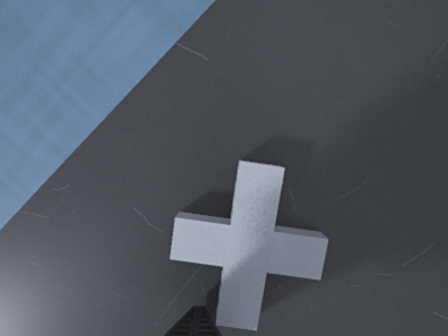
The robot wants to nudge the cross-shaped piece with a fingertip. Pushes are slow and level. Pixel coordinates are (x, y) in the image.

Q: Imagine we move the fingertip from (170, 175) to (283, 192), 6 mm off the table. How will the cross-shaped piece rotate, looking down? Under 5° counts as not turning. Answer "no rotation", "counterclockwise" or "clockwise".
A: clockwise

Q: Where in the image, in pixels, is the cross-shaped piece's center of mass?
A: (247, 244)

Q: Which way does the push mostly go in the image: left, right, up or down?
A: right
